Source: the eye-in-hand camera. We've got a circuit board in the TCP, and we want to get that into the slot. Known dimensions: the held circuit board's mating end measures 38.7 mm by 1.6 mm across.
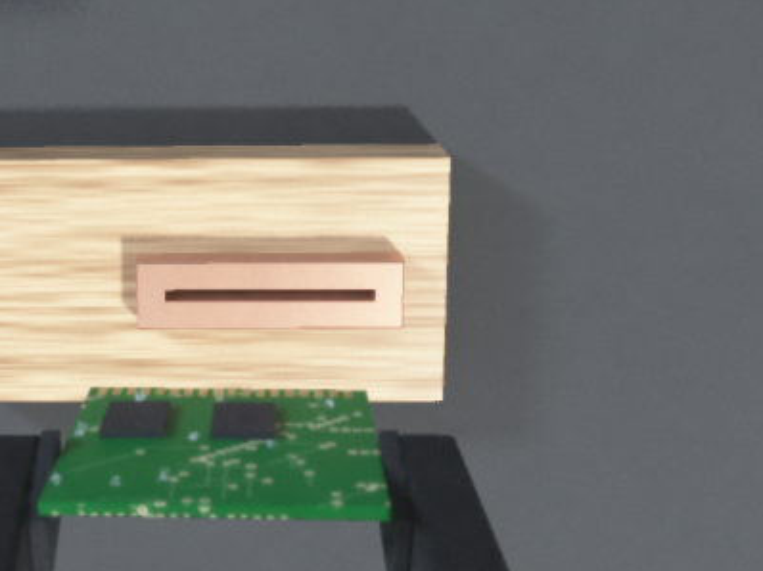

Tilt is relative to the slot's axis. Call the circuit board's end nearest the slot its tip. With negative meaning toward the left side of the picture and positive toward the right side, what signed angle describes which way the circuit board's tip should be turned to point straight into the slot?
-3°
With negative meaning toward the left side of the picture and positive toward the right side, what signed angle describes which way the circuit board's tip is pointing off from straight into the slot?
+3°
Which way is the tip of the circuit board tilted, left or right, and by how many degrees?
Right, 3 degrees
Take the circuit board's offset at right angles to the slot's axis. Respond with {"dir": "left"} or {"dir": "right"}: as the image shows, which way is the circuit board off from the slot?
{"dir": "left"}
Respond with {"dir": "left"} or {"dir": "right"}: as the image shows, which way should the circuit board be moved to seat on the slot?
{"dir": "right"}
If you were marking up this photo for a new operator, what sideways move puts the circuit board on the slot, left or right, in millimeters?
Right, 8.5 mm
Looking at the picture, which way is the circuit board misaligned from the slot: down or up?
Up
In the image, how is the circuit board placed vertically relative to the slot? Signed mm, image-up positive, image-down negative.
+5.0 mm
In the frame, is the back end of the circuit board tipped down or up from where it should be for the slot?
up
